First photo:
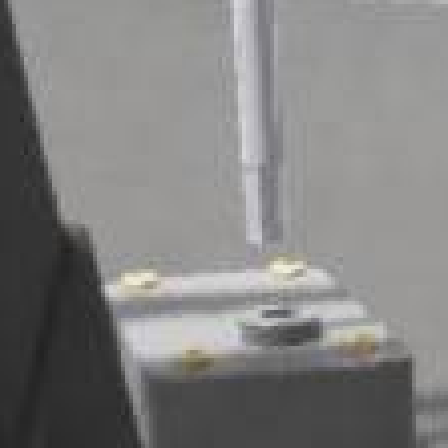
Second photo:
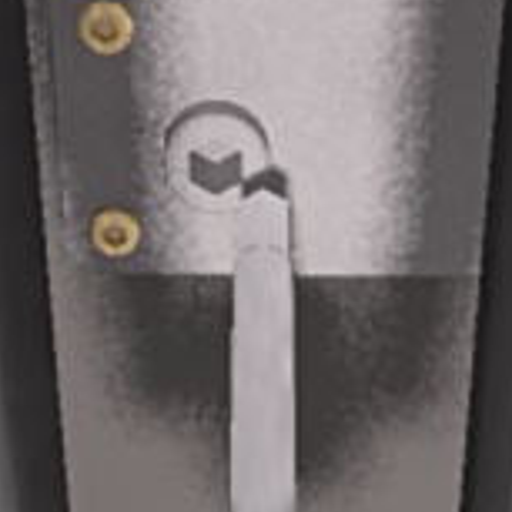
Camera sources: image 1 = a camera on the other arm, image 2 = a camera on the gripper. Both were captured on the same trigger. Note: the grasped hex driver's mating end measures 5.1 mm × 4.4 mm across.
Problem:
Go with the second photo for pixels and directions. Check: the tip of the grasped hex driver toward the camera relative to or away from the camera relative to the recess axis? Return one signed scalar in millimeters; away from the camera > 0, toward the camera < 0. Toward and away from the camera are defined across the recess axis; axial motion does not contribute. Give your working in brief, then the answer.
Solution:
The second photo: leading end at (263, 212), recess at (216, 167)
The first photo: leading end at (269, 243), recess at (279, 313)
Let g be the gap along the axis, d the offset away from the second photo's camera, and s the offset to the right in the second photo
s ≈ 4.4 mm
In the second photo it looks 3.9 mm out along the axis: 0.49 g + 0.87 d - 0.02 s = 3.9
In the first photo it looks 8.6 mm out along the axis: 0.98 g + 0.04 d + 0.21 s = 8.6
Solving: g = 7.8 mm, d = 0.2 mm
So: +0.2
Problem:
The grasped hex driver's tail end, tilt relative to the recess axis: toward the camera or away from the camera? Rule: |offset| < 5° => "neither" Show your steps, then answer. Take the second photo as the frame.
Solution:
If it were straight, the grasped hex driver would be seen about 31° from end-on
It's seen about 31° from end-on
Its tail end leans 31 - 31 = 0°
So: neither
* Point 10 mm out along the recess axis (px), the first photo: (274, 232)
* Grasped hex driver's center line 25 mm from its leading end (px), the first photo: (256, 36)
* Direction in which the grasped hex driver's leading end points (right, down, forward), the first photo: [0.01, 0.95, 0.30]
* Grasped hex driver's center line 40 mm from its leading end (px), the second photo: (262, 486)
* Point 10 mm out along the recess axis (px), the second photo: (215, 224)
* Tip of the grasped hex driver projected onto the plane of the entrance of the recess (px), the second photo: (262, 167)
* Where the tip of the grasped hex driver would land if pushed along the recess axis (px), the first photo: (273, 306)
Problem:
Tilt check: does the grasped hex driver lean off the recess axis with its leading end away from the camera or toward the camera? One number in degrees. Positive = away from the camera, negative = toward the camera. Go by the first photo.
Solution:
+1
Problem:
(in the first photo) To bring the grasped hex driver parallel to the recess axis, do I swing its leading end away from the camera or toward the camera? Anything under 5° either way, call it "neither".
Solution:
neither
